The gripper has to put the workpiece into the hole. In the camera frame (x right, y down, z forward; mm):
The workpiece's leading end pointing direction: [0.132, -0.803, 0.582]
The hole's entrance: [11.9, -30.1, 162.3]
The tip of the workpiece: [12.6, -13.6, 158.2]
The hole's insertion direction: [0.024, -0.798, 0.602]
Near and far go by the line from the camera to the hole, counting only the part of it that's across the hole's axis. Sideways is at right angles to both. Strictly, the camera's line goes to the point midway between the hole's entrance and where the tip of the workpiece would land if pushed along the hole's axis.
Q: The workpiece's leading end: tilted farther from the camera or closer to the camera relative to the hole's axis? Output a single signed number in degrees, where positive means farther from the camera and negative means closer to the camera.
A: -1

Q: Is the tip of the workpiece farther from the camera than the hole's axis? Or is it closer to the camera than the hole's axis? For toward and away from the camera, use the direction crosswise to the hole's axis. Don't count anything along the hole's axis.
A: farther

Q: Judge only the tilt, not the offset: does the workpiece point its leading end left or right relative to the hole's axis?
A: right
